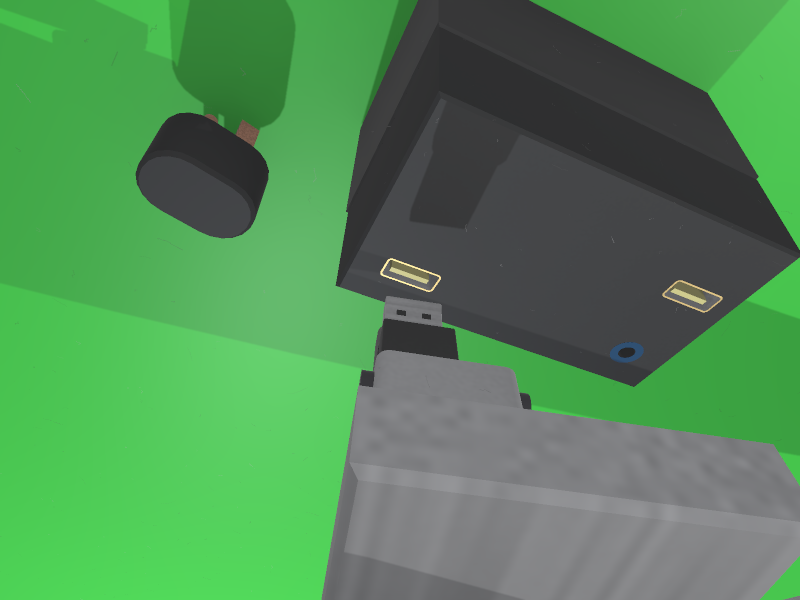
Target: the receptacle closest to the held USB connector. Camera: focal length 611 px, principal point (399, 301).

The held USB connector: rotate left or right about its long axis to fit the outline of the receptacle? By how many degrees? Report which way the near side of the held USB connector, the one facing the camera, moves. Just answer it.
right, 15°
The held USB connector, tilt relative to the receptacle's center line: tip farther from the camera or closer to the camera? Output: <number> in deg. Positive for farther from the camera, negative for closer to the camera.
12
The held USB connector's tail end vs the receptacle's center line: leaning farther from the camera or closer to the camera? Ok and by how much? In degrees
closer, 12°
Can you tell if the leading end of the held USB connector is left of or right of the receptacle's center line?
right
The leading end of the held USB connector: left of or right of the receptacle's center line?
right
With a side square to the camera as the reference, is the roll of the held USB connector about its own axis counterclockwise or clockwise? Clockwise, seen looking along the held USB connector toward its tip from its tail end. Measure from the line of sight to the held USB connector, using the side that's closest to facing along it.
clockwise
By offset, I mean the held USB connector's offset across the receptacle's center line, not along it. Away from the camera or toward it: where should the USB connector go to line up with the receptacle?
Away from it
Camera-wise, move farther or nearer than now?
Farther
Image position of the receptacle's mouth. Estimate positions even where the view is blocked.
(410, 275)
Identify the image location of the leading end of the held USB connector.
(412, 307)
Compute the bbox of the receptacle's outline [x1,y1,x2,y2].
[381, 259, 440, 291]
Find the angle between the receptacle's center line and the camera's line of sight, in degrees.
44°
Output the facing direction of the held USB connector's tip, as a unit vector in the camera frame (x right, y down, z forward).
[0.03, -0.56, 0.83]
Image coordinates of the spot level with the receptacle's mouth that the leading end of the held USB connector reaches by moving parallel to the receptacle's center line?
(413, 268)
